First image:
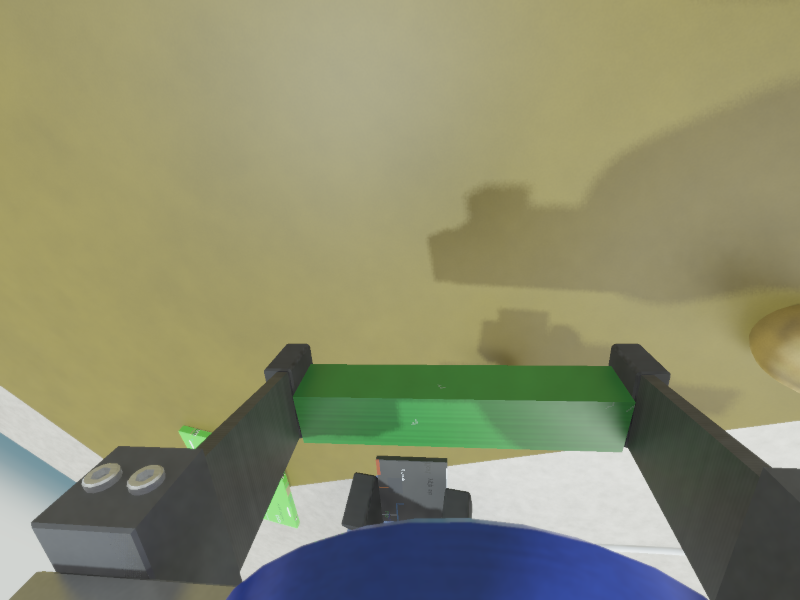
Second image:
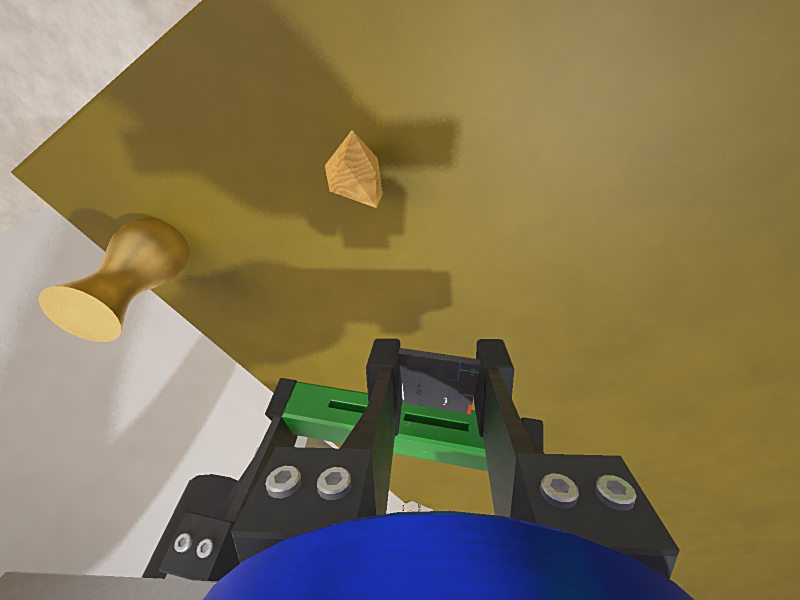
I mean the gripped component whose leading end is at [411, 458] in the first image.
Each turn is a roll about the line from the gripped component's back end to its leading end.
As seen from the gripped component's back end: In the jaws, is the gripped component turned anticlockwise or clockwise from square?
clockwise
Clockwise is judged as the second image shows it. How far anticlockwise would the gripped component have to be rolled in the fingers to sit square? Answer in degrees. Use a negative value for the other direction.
+9
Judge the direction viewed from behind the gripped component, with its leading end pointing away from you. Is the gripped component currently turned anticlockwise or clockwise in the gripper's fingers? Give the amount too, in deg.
clockwise, 9°
